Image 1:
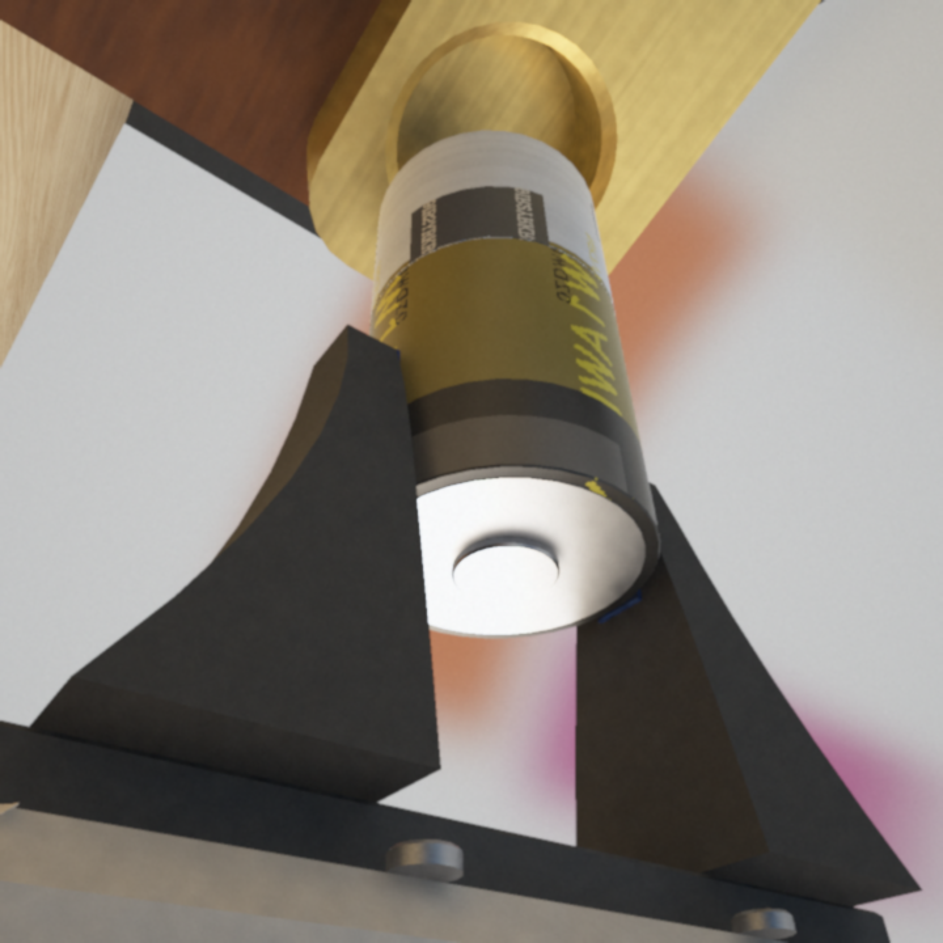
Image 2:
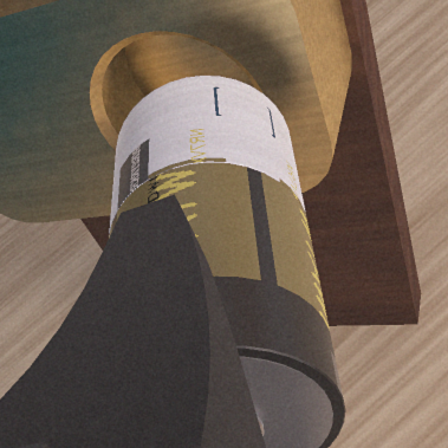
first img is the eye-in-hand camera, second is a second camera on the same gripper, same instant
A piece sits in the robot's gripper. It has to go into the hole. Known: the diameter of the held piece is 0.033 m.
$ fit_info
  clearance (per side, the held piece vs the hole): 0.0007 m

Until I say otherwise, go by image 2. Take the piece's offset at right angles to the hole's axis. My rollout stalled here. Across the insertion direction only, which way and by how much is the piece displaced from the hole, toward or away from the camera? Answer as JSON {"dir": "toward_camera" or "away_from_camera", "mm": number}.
{"dir": "toward_camera", "mm": 6}
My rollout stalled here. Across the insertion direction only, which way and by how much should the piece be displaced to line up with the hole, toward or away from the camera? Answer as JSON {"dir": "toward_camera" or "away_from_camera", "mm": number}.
{"dir": "away_from_camera", "mm": 6}
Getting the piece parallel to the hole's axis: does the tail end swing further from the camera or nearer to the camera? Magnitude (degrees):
Further, 13°
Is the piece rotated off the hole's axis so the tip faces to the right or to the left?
Left
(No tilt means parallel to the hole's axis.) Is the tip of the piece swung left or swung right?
It's swung left.
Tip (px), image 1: (486, 231)
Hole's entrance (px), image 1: (503, 155)
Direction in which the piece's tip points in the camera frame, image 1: [-0.02, -0.77, 0.64]
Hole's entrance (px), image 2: (178, 118)
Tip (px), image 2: (203, 157)
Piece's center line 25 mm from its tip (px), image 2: (208, 246)
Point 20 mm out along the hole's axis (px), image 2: (151, 187)
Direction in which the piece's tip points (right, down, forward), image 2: [-0.02, -0.77, 0.64]
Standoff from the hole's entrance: 14 mm
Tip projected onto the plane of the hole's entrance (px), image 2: (220, 110)
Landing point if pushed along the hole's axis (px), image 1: (471, 204)
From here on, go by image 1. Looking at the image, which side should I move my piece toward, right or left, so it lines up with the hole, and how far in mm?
Right, 5 mm
